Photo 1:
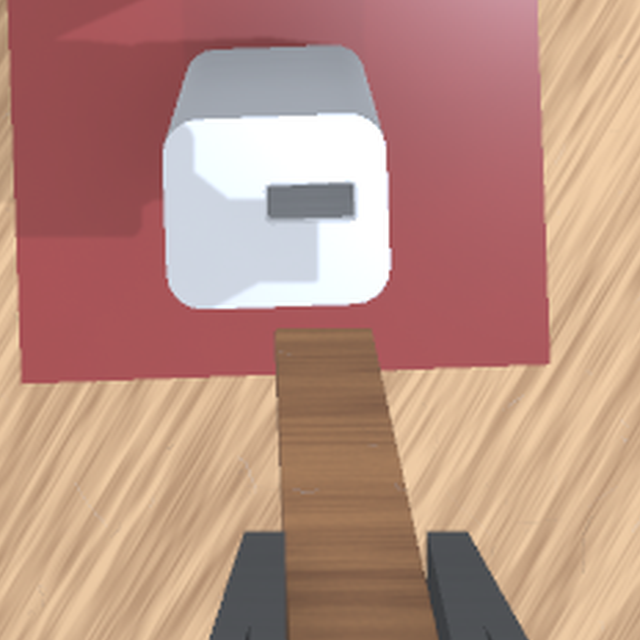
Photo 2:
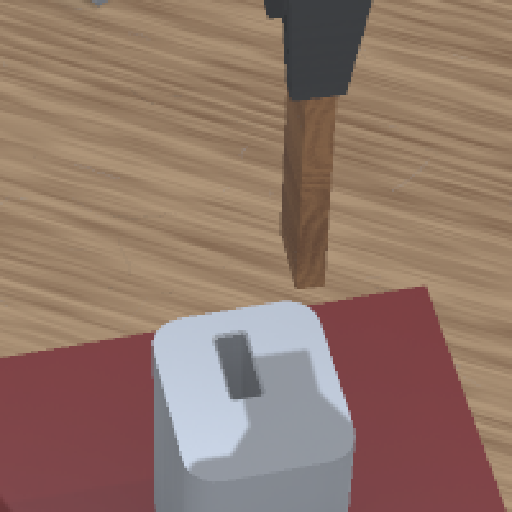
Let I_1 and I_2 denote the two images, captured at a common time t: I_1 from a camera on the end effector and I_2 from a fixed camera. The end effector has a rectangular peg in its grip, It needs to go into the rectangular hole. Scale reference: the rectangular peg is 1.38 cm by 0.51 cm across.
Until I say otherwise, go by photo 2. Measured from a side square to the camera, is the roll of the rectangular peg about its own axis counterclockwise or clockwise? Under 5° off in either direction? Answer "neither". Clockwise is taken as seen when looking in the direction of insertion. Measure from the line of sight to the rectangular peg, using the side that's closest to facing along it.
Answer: counterclockwise
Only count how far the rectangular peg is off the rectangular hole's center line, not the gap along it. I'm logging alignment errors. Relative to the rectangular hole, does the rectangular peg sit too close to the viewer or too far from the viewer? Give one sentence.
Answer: It sits too far from the viewer.
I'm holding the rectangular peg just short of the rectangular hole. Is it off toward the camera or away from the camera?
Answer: It's off away from the camera.
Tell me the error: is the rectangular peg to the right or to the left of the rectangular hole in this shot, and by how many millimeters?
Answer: To the right, 10.4 millimeters
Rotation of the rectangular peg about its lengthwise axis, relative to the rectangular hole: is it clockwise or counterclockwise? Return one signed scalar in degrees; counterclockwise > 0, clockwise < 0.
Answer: -2.1
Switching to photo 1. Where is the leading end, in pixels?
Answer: (323, 346)
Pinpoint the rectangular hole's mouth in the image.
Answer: (310, 202)
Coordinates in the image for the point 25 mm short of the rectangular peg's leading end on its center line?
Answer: (335, 443)
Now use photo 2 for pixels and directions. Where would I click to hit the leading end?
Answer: (302, 258)
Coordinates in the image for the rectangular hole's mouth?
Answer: (238, 365)
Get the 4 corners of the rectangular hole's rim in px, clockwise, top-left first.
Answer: (214, 337), (244, 332), (262, 393), (232, 398)
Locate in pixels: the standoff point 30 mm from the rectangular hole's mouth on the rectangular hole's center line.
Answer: (242, 260)
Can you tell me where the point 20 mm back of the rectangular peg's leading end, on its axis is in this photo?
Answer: (306, 180)
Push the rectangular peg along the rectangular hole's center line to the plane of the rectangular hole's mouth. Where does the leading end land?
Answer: (296, 351)
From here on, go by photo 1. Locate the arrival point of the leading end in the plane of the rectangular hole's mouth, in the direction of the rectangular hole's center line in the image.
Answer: (317, 269)
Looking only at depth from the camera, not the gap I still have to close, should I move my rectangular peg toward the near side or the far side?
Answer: Toward the near side.
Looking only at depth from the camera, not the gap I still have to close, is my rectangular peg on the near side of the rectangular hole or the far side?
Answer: It's on the far side.
